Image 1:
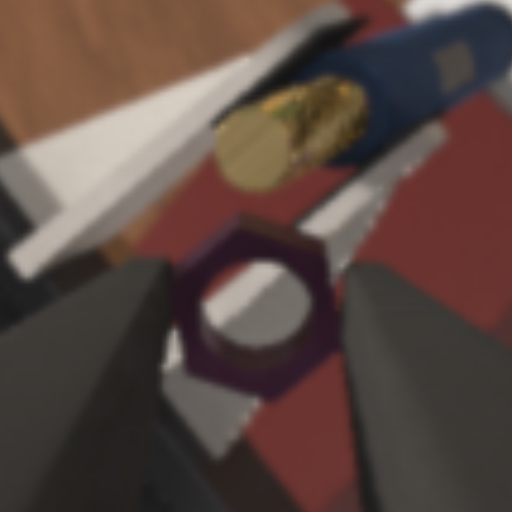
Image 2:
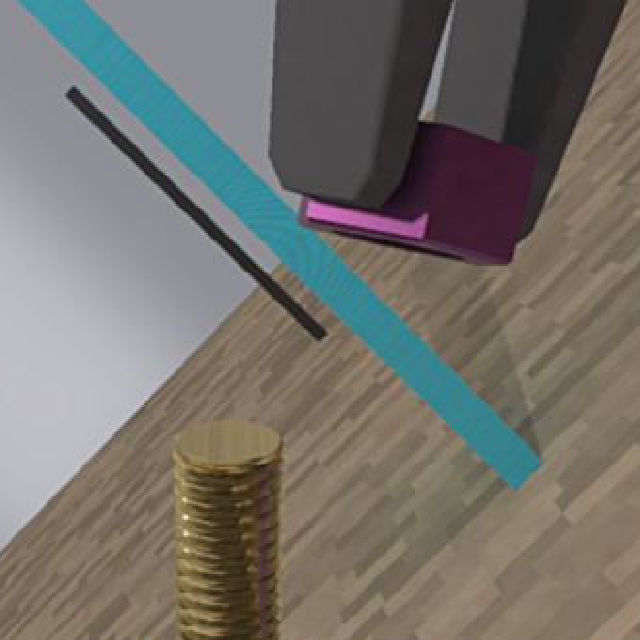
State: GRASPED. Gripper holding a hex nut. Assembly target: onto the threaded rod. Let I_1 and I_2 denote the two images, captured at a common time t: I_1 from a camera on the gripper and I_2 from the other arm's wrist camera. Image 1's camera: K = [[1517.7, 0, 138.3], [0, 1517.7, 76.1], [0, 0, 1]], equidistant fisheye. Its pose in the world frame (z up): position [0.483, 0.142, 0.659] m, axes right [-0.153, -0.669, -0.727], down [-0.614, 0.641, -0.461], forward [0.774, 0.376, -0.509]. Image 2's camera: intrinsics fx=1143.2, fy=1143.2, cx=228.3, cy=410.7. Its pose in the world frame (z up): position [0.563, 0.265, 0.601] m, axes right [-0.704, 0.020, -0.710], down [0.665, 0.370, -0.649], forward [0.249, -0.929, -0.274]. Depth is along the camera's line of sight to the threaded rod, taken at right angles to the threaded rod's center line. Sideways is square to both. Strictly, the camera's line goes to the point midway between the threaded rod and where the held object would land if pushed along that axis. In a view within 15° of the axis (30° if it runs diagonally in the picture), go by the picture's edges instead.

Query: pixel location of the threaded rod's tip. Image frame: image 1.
(252, 150)

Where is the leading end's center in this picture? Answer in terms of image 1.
(256, 294)

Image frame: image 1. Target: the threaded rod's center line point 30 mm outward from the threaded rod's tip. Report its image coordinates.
(115, 214)

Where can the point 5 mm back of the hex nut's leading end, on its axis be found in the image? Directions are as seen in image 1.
(256, 310)

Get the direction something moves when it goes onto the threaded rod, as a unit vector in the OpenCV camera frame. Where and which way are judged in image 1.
[0.40, -0.11, 0.91]

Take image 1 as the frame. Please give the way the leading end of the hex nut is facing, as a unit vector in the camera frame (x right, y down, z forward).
[0.08, -0.12, 0.99]

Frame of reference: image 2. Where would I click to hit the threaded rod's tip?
(228, 439)

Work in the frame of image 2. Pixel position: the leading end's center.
(398, 245)

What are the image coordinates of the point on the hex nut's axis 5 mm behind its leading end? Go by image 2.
(416, 166)

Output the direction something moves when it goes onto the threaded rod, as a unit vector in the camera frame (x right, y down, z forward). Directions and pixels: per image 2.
[0.00, 0.93, 0.37]

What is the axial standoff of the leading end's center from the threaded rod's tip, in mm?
14.3 mm

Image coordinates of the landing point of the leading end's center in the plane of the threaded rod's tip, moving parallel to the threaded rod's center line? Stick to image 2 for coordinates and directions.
(386, 451)

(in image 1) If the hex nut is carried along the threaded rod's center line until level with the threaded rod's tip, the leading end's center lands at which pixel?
(308, 256)

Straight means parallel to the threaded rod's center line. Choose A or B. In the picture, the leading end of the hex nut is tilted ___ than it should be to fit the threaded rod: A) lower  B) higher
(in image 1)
B

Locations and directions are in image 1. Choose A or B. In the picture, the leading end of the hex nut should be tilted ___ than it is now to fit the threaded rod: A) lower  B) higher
A

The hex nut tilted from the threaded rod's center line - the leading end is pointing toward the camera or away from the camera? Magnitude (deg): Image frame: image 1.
away, 16°
